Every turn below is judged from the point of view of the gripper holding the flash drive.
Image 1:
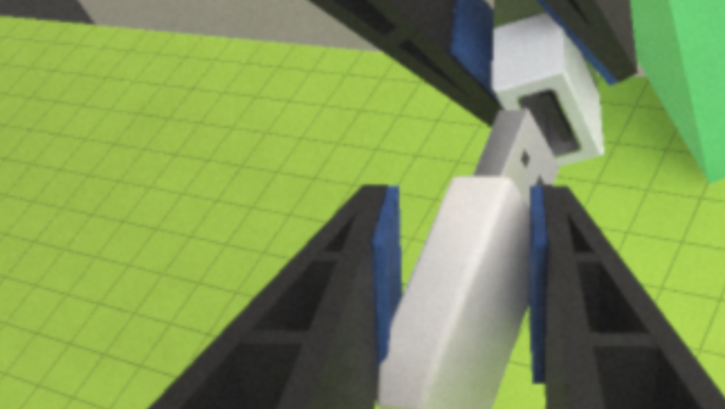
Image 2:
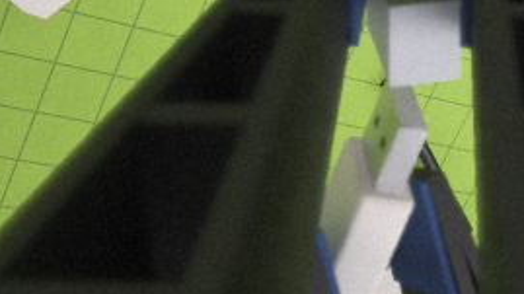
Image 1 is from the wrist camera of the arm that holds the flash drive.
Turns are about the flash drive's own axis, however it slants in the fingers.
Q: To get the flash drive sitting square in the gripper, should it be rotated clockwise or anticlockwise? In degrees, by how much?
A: clockwise, 24°
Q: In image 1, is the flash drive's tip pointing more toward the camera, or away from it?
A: away
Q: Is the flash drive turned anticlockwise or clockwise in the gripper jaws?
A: anticlockwise
